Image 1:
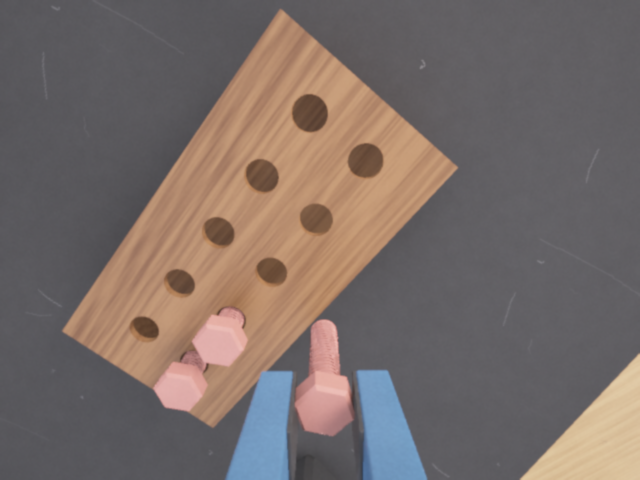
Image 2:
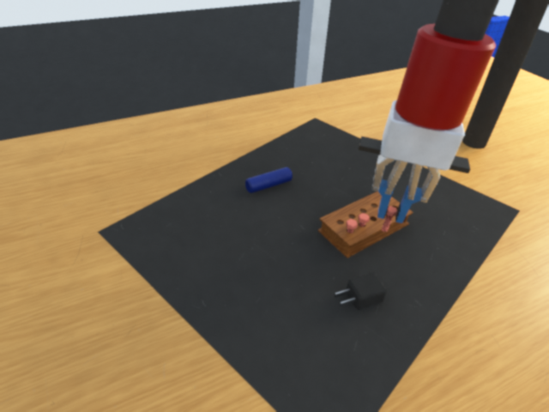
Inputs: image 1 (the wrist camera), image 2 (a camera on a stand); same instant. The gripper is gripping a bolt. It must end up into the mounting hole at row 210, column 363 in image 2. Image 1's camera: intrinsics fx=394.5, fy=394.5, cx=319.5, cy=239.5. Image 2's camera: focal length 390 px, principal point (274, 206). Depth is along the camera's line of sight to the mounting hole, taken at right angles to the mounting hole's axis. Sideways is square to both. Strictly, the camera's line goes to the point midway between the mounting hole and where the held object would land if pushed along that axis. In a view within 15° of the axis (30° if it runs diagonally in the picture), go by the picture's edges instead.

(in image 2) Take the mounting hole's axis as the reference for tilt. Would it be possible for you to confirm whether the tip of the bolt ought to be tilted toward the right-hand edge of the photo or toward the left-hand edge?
It ought to be tilted toward the right-hand edge.
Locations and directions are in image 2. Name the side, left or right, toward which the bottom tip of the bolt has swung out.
left
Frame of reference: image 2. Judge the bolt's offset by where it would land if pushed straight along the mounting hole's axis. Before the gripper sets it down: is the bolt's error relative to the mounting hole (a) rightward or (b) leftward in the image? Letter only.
a
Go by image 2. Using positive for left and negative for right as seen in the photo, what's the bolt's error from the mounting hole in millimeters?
-32.4 mm
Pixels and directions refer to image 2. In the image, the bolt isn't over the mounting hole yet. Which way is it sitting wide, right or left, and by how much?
Right, 32.4 mm
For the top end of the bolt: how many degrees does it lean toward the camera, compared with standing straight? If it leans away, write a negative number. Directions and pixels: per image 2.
-1.9°
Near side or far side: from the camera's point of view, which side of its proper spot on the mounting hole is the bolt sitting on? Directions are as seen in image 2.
Near side
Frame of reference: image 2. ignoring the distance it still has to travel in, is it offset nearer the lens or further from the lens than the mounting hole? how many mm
nearer the lens, 27.9 mm
